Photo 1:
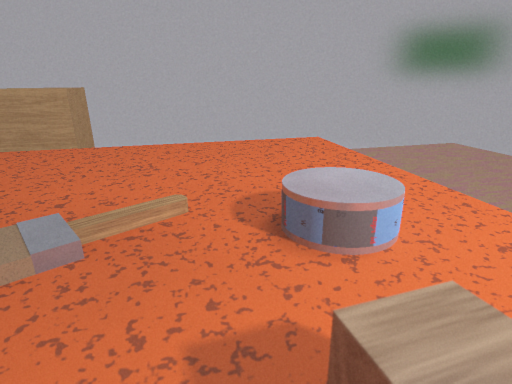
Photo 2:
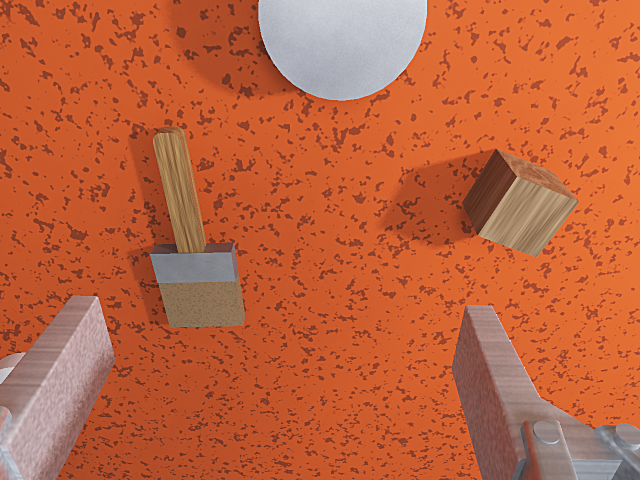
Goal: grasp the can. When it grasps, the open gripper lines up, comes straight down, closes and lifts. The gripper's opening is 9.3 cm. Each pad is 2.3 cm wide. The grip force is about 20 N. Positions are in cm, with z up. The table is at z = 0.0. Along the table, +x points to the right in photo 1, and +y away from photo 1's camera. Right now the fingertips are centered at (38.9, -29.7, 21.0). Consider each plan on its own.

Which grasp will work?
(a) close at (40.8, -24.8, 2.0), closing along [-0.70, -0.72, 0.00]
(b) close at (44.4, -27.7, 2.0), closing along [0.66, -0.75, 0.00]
(b)

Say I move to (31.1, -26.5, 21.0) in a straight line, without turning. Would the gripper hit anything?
No

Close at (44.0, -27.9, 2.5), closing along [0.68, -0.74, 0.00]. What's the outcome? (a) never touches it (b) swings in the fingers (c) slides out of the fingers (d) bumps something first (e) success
e

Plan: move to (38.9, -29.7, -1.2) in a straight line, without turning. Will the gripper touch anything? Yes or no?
Yes

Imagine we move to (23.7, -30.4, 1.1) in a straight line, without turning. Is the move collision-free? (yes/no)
yes

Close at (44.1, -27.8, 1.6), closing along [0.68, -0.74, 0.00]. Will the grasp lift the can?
Yes.
